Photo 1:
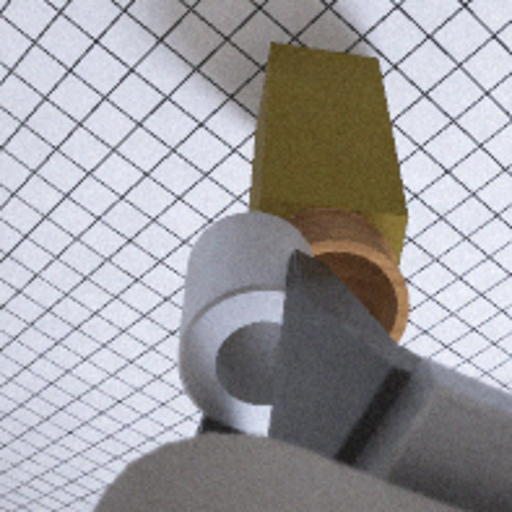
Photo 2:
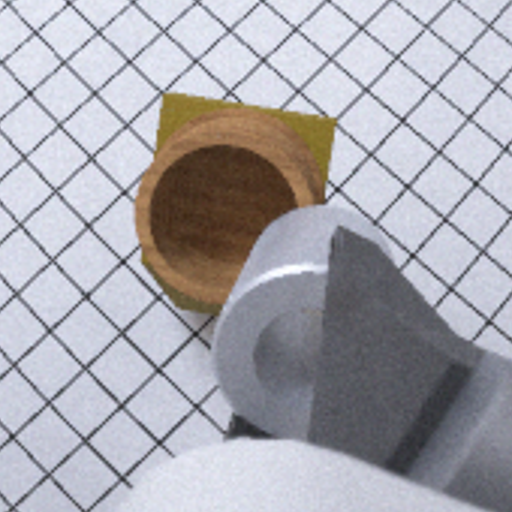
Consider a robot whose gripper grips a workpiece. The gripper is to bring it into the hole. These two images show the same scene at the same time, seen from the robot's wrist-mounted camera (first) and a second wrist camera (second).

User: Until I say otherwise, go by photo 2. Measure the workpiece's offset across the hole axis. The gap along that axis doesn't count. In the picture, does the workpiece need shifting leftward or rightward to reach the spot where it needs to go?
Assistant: It needs shifting leftward.
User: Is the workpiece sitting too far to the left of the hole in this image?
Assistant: No
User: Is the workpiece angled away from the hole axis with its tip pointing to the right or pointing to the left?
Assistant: right
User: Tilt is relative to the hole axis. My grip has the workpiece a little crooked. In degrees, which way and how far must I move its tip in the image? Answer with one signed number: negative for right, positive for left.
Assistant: 2°
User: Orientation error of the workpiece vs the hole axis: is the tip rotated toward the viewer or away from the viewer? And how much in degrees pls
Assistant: 1° away
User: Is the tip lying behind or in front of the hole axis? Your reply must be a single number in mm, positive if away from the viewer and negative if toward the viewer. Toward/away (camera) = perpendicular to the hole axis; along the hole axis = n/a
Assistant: 7.8
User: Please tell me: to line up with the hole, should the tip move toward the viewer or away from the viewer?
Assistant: toward
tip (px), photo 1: (251, 273)
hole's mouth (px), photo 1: (334, 312)
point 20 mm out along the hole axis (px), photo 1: (343, 338)
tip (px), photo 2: (321, 277)
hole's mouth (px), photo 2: (223, 219)
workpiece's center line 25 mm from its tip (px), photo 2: (317, 306)
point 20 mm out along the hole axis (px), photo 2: (213, 238)
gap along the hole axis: 3.2 mm
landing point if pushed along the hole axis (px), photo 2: (321, 273)
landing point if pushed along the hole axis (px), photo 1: (250, 269)
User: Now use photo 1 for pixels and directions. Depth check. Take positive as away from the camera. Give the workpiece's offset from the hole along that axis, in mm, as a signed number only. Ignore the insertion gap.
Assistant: -18.6
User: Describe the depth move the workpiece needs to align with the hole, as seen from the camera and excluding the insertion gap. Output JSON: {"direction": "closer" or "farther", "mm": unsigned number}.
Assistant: {"direction": "farther", "mm": 18.6}
